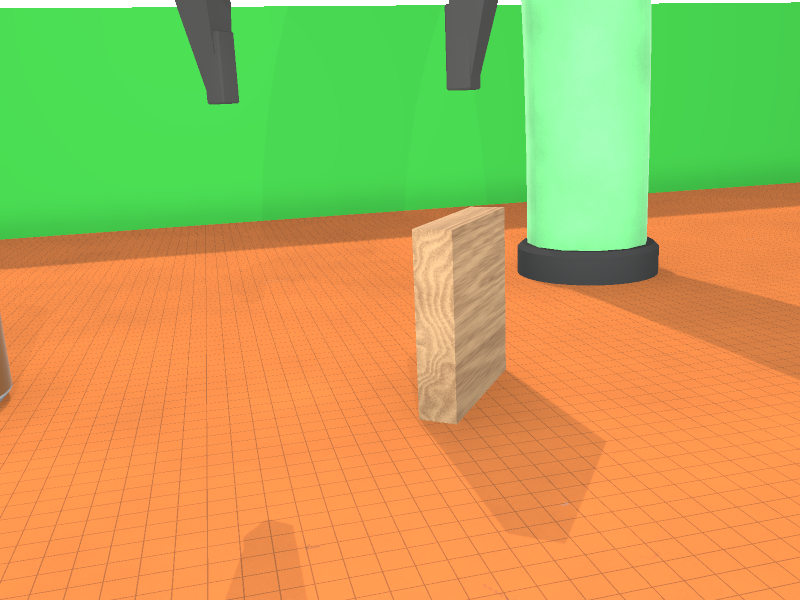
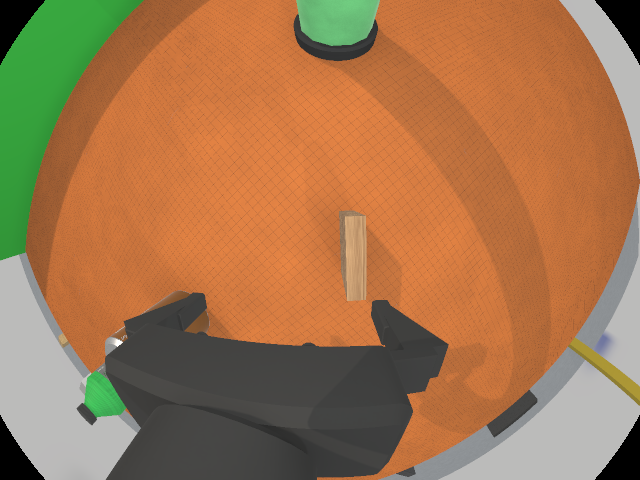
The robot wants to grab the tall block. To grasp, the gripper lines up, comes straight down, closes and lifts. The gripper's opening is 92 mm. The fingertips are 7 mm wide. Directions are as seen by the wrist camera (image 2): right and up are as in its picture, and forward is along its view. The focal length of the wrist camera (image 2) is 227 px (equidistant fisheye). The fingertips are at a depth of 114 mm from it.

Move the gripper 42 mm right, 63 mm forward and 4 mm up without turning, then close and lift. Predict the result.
It's held firmly, and lifts cleanly.

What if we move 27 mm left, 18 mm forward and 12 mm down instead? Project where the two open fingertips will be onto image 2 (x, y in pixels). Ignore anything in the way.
(186, 307) and (319, 319)

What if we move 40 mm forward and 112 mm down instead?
(246, 406) and (351, 412)
